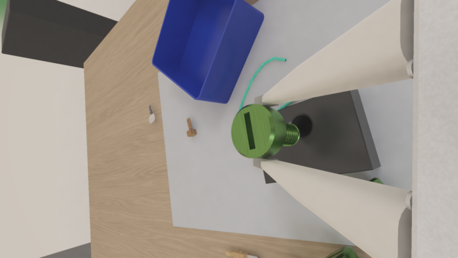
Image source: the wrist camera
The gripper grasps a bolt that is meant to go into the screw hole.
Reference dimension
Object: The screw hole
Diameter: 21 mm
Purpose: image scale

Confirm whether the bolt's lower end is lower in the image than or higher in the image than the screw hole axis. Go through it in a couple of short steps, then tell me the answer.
Leading end at [289, 134], screw hole at [300, 126]
Gap along the axis ≈ 19.0 mm
Pushed straight in, it lands at [299, 134]
Its miss has a component of 8.9 px toward the bottom of the picture
Scale that way ≈ 1.08 px/mm
Offset = 8.9 / 1.08 = 8.2 mm
So: Lower
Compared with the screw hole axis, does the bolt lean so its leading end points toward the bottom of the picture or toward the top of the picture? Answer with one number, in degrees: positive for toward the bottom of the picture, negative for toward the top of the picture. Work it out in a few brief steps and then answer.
Leading end at [289, 134]
50 mm back along its center line: [255, 131]
If it were straight, that would be at [255, 134]
The difference has a component of 3.6 px toward the top of the picture
At about 1.41 px/mm, that's 3.6 / 1.41 = 2.6 mm
Its back end leans asin(2.6 / 50) = 3° that way, so its leading end points toward the bottom of the picture
So: +3
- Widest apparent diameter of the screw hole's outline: 23 px
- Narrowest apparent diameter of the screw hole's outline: 21 px
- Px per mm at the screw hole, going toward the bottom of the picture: 1.1
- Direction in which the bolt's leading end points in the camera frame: [0.68, 0.07, 0.73]
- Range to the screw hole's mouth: 22.7 cm
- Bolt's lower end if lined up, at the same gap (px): [290, 125]
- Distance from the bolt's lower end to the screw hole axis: 8.3 mm
